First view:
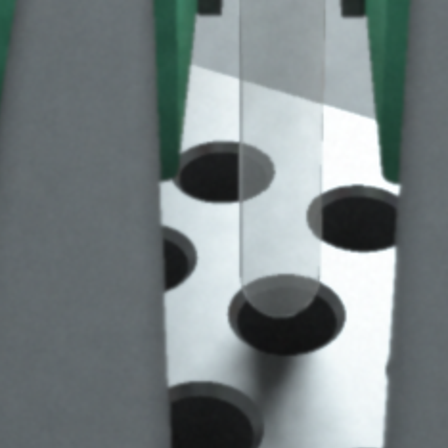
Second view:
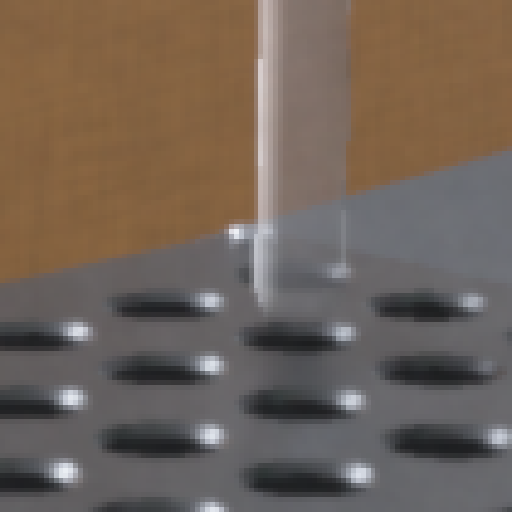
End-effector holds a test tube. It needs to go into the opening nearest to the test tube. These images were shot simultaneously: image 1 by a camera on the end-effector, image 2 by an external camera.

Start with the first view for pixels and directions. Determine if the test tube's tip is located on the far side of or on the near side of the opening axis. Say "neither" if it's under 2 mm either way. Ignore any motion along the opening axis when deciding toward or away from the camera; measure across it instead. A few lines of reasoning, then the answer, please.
The first view: tip at (279, 306), opening at (286, 313)
The second view: tip at (299, 327), opening at (298, 337)
Let g be the gap along the axis, d the offset away from the first view's camera, and s the offset to the right in the first view
s ≈ -0.8 mm
In the first view it looks 0.7 mm out along the axis: 0.76 g + 0.65 d = 0.7
In the second view it looks 0.1 mm across the axis (right is positive): -0.96 d + 0.29 s = 0.1
Solving: g = 1.2 mm, d = -0.3 mm
So: neither

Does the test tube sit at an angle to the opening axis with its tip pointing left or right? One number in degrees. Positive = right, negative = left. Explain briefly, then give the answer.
Tip at (279, 306)
30 mm back along its center line: (281, 52)
If it were straight, that would be at (282, 52)
The difference has a component of 0.7 px left
At about 10.38 px/mm, that's 0.7 / 10.38 = 0.1 mm
Its tail end leans asin(0.1 / 30) = 0° that way
So: 0

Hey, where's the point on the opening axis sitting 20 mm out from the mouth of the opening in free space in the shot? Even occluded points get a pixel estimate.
(289, 149)

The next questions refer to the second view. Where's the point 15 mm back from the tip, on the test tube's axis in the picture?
(302, 171)

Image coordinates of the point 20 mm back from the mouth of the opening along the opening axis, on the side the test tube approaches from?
(302, 129)

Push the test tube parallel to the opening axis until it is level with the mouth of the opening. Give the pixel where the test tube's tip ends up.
(299, 339)

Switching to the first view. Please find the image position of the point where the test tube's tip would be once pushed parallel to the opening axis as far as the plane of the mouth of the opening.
(279, 315)
